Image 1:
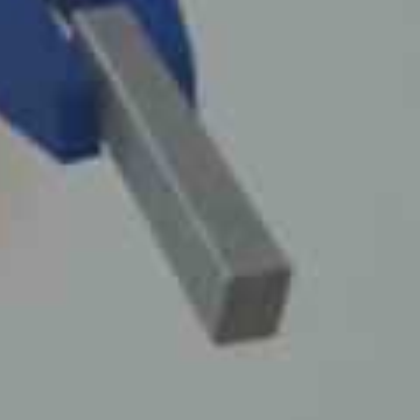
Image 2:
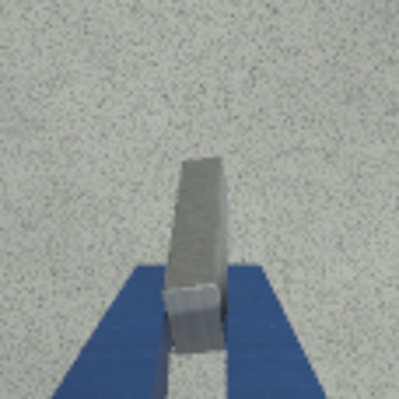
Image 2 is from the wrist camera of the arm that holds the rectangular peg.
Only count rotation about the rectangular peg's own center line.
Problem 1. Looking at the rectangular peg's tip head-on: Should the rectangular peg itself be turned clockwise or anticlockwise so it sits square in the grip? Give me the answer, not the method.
anticlockwise
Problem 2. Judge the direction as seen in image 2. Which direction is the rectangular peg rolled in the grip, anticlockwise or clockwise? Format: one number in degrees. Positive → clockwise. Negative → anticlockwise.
-8
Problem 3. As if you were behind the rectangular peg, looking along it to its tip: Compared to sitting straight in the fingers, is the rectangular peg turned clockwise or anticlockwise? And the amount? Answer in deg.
8° anticlockwise
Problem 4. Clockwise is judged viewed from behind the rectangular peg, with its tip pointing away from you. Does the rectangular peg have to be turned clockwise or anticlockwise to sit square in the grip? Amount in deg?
8° clockwise
